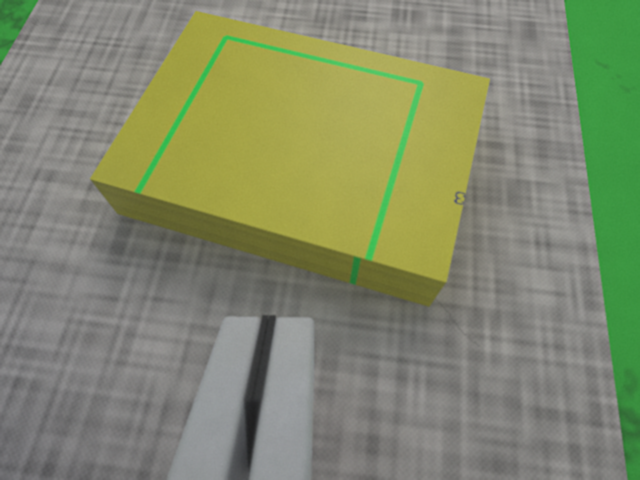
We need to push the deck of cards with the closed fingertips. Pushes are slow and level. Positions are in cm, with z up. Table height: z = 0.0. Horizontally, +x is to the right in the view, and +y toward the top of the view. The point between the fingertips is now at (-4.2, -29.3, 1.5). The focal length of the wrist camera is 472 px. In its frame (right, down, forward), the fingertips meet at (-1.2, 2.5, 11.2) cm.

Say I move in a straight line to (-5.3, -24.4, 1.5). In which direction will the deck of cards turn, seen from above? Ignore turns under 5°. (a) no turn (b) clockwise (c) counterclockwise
b

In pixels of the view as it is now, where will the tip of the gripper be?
(239, 172)

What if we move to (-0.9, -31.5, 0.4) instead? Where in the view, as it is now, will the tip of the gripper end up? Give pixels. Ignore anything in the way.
(406, 448)
